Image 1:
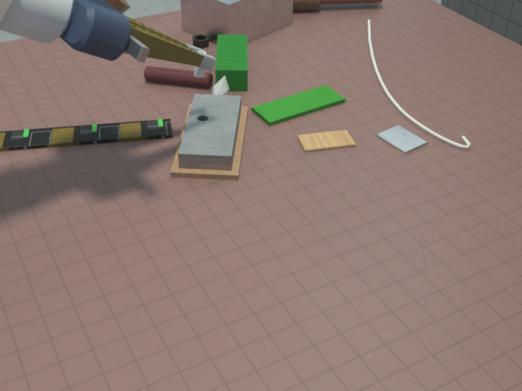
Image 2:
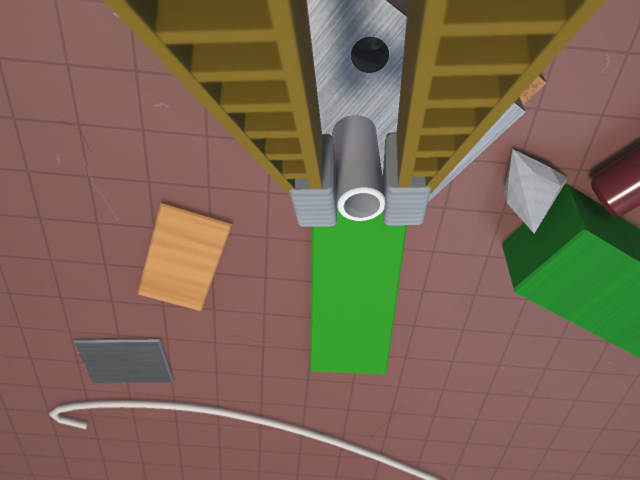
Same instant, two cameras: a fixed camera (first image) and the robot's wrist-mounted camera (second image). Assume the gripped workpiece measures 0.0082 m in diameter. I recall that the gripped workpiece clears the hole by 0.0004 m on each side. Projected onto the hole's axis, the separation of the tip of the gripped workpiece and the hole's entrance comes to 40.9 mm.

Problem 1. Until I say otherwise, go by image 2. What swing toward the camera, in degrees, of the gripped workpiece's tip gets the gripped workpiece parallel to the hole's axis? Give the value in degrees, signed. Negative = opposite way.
-10
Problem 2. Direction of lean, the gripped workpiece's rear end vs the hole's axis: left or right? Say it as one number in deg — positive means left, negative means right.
-4
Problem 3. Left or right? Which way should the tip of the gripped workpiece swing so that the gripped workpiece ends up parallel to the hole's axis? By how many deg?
4° right
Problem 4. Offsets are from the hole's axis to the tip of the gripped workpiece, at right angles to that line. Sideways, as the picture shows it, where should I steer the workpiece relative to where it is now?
Further right
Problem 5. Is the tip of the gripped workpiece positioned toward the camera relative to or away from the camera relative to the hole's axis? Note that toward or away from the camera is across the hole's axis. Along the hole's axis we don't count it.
Toward
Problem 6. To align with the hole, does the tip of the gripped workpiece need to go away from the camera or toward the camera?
Away
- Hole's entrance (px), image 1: [202, 118]
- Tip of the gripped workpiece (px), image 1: [199, 75]
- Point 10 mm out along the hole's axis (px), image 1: [202, 107]
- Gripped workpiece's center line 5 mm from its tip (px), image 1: [199, 69]
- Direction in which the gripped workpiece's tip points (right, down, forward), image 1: [-0.12, 0.87, 0.47]
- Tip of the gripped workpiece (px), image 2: [354, 132]
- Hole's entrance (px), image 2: [369, 55]
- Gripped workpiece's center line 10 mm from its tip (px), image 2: [358, 170]
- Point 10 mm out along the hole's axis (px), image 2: [370, 74]
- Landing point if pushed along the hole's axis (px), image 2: [354, 40]
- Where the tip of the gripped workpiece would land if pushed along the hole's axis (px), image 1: [201, 121]
